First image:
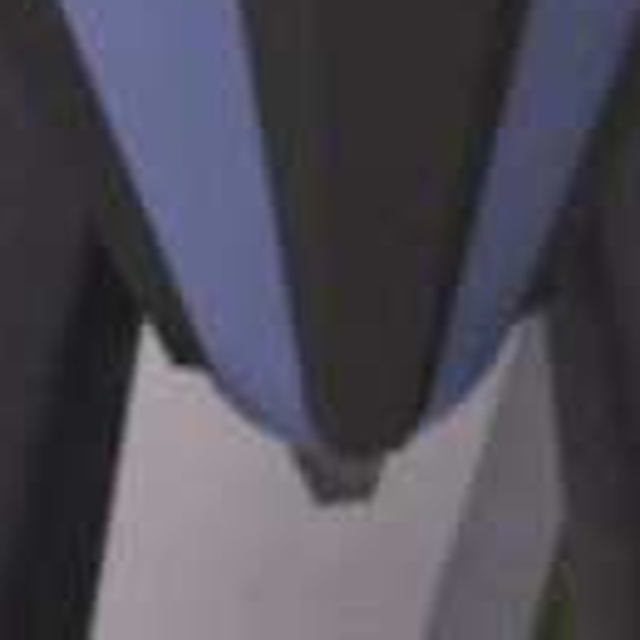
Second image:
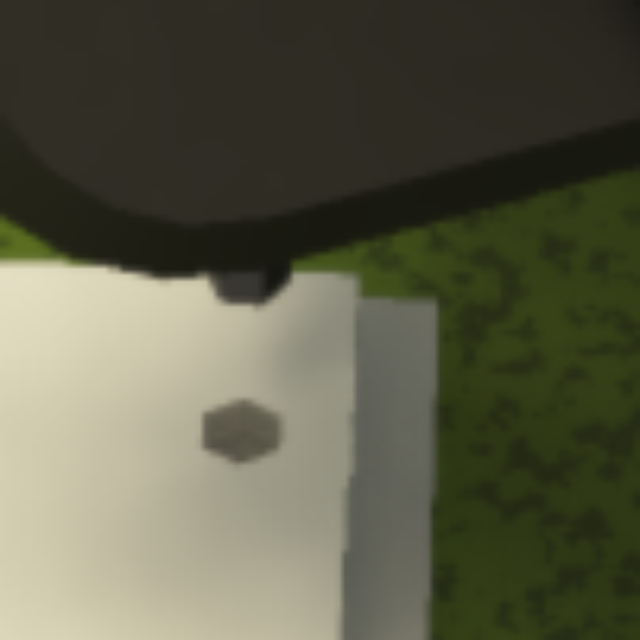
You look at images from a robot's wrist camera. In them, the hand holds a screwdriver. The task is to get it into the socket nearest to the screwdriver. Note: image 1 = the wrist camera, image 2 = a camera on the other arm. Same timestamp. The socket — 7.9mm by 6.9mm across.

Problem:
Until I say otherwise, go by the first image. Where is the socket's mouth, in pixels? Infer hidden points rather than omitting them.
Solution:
(341, 441)
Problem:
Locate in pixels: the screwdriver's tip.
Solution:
(351, 408)
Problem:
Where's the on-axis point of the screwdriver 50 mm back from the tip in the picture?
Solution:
(349, 244)
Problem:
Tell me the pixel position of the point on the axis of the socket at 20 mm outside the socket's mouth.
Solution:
(342, 400)
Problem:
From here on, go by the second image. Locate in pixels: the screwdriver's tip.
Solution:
(247, 280)
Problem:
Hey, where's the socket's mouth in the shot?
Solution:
(241, 431)
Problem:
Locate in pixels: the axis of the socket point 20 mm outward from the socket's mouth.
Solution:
(239, 267)
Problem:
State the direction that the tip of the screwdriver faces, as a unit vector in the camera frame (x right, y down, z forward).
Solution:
[0.01, 0.63, 0.78]
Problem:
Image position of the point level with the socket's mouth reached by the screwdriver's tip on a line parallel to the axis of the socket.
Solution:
(248, 431)
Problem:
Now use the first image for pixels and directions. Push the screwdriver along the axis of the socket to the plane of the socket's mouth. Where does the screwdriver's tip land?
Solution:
(349, 445)
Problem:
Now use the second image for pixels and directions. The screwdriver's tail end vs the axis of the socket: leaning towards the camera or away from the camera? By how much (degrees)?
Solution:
towards, 1°
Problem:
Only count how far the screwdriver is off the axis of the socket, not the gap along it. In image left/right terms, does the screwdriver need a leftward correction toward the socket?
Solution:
Yes
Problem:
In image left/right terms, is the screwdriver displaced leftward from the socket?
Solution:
No
